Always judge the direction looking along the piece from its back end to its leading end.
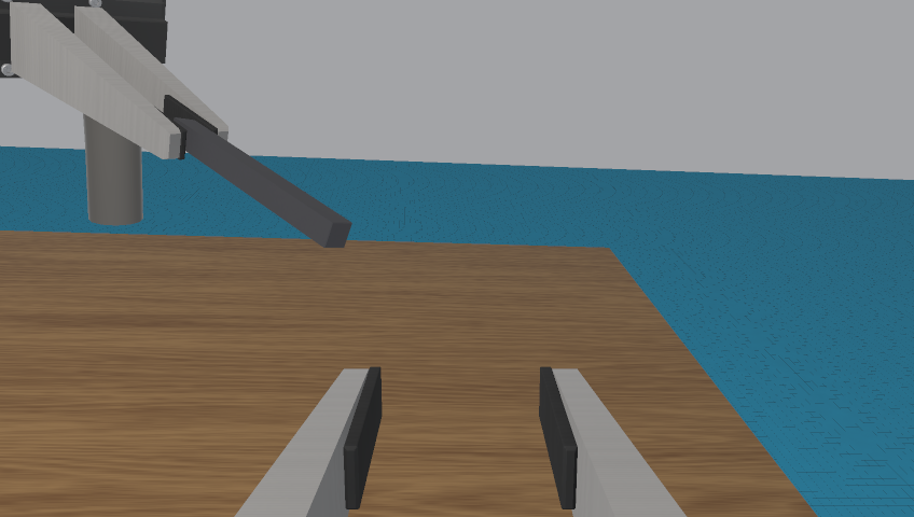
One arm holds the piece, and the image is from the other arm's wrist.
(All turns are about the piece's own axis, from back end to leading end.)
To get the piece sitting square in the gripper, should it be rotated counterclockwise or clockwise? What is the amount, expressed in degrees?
clockwise, 10.3 degrees
